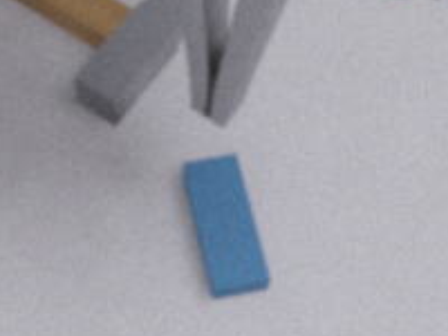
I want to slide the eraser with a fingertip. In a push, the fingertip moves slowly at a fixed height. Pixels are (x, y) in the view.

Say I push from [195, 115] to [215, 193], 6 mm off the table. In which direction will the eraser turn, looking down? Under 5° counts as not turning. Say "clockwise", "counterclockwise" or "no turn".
no turn

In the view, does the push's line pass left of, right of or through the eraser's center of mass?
Through it

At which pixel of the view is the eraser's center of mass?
[224, 225]
